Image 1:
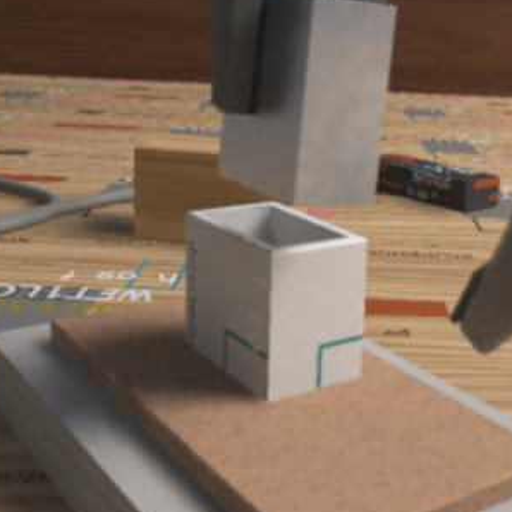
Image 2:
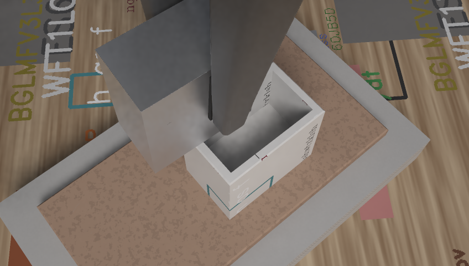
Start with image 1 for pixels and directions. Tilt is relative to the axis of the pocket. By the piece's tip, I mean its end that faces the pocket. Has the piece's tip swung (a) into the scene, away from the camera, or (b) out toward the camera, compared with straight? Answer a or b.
b
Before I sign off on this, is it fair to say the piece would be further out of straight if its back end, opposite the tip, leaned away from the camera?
Yes
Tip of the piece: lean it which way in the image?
Right
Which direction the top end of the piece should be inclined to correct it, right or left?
It should be inclined to the left.
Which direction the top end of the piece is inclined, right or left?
It is inclined to the right.
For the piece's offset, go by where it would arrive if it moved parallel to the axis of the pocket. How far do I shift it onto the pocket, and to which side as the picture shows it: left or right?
3.4 mm to the left
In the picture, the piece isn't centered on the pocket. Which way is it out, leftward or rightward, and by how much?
Rightward, 3.4 mm
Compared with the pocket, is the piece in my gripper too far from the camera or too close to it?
It's too close to the camera.
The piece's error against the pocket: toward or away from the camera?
Toward
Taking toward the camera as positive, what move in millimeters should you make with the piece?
-17.8 mm
